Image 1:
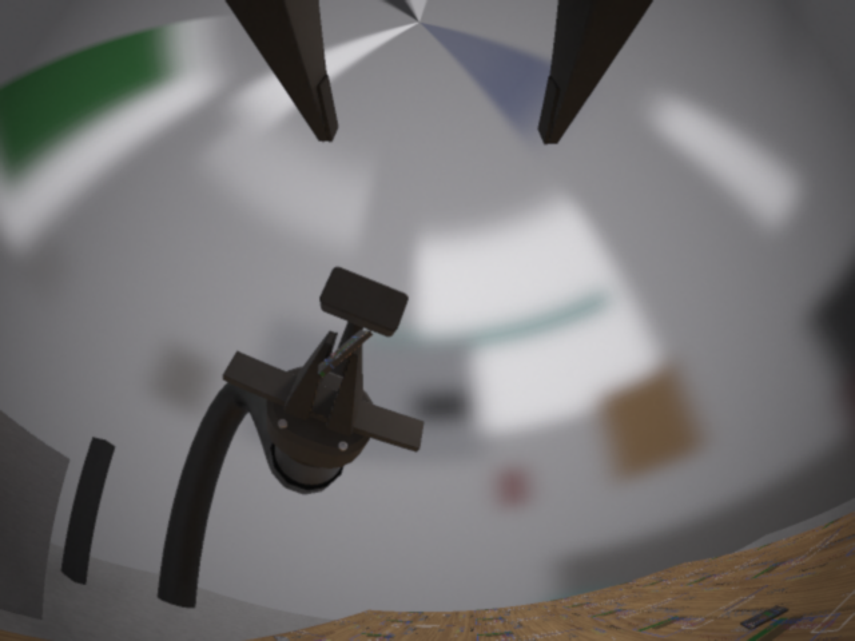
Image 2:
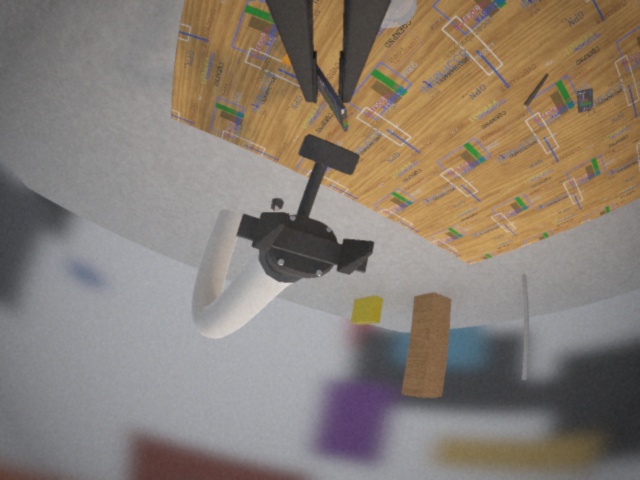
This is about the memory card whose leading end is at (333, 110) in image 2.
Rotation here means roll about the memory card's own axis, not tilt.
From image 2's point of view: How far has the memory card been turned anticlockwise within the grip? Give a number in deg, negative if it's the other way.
30
